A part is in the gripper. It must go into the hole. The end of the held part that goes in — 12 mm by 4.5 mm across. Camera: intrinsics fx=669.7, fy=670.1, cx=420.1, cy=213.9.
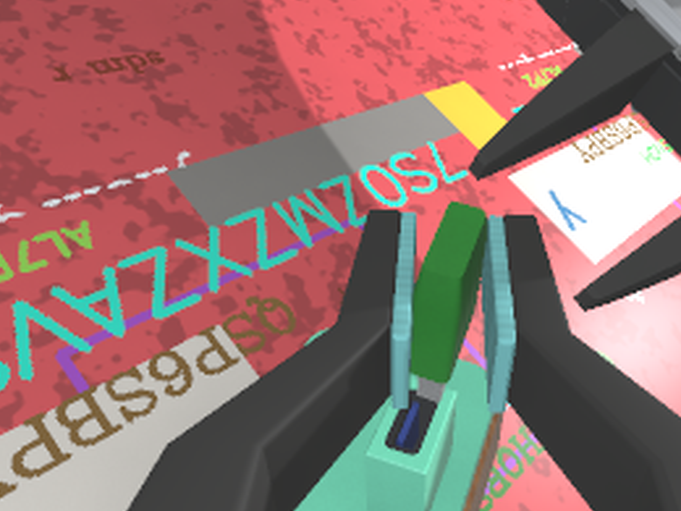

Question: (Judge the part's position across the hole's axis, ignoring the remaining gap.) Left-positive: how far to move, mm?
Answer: 4.4 mm
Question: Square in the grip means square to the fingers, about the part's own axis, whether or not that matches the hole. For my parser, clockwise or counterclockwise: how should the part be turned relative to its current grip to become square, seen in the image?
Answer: counterclockwise
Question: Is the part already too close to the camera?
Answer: No
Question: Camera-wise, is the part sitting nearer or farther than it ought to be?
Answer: farther
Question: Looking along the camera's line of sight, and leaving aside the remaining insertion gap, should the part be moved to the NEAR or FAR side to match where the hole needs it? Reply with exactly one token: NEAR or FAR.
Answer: NEAR
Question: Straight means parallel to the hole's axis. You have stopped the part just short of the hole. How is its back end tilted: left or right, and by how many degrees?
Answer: Right, 2°
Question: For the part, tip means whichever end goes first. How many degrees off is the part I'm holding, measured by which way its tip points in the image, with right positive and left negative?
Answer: -2°
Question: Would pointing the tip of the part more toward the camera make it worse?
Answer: No
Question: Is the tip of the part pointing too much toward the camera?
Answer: No
